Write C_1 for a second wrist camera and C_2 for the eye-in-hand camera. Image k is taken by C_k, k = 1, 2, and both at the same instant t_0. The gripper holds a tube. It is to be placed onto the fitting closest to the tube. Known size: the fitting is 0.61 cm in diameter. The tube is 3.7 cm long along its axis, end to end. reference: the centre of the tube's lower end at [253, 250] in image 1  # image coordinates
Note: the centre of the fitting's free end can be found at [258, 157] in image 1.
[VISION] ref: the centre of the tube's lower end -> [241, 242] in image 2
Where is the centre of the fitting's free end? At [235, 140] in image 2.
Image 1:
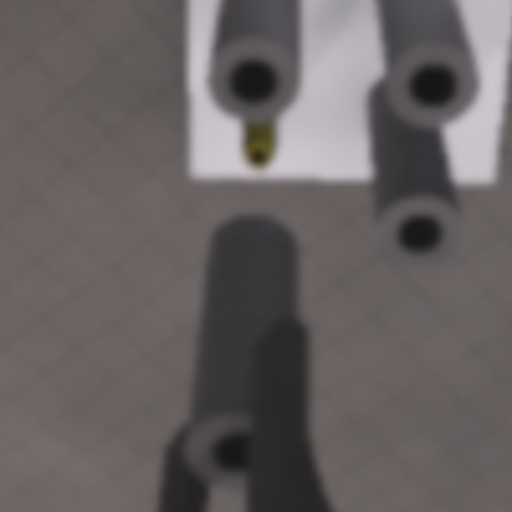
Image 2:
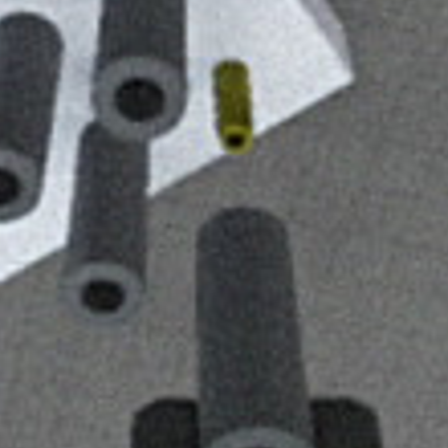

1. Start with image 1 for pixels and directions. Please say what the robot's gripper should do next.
It's lined up and straight, so guide it straight on.
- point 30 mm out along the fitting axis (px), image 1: [250, 278]
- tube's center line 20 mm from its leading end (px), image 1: [247, 348]
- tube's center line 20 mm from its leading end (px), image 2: [249, 351]
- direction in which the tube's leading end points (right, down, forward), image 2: [0.04, -0.60, 0.80]
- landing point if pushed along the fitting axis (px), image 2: [234, 139]
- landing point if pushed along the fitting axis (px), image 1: [259, 157]
